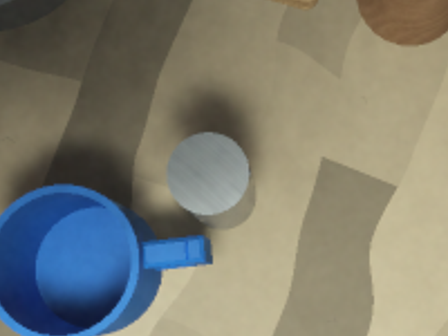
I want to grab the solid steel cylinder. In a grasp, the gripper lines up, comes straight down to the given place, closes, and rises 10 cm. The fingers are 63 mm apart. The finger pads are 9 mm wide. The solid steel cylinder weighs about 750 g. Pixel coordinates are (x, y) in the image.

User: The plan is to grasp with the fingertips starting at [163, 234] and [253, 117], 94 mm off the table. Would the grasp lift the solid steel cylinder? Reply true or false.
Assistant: true
